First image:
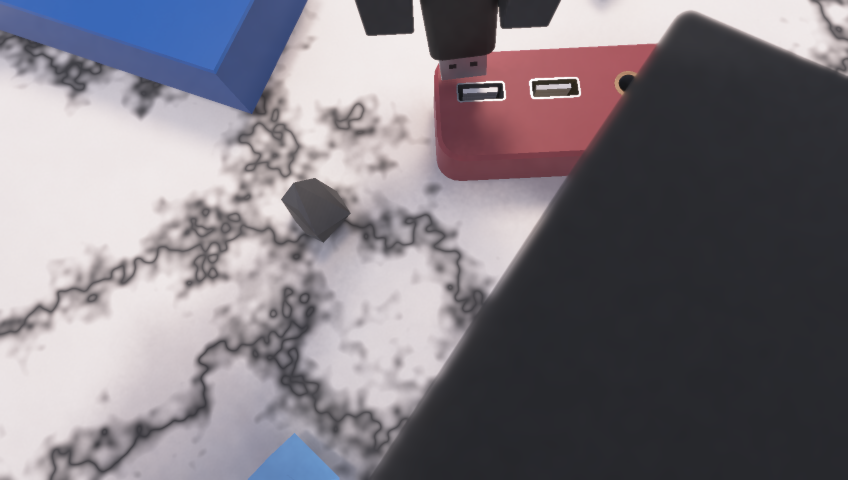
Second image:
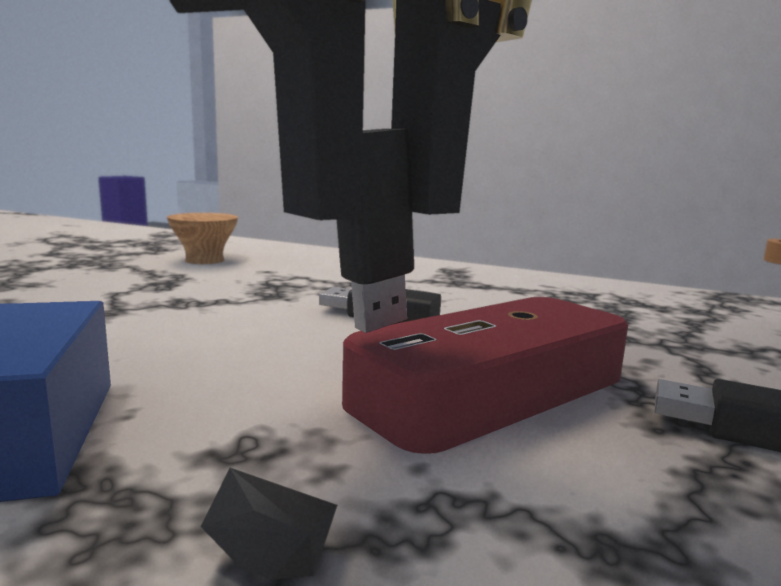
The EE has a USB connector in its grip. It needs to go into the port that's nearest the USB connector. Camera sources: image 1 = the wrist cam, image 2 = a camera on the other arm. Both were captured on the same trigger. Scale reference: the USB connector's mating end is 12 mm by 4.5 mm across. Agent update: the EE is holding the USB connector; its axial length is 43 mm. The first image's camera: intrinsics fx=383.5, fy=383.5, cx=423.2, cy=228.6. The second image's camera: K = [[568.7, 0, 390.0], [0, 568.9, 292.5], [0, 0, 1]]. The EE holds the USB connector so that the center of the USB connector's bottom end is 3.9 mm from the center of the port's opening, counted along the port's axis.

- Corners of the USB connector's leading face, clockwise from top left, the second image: (354, 328), (395, 314), (407, 319), (365, 333)
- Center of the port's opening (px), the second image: (408, 341)
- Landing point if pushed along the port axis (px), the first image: (462, 79)
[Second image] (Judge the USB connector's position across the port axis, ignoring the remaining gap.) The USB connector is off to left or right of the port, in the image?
Left
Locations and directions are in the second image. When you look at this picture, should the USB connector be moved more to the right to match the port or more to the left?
right
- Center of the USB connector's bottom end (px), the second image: (381, 324)
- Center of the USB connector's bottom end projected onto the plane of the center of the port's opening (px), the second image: (380, 339)
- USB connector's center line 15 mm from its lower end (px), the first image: (461, 31)
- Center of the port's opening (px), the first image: (480, 91)
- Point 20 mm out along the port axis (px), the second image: (412, 256)
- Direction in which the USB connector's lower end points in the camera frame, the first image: [0.14, 0.20, 0.97]
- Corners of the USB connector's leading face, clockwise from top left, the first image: (440, 66), (485, 60), (486, 75), (441, 81)
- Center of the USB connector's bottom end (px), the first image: (463, 70)
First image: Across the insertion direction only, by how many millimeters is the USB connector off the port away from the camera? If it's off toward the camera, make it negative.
+3 mm
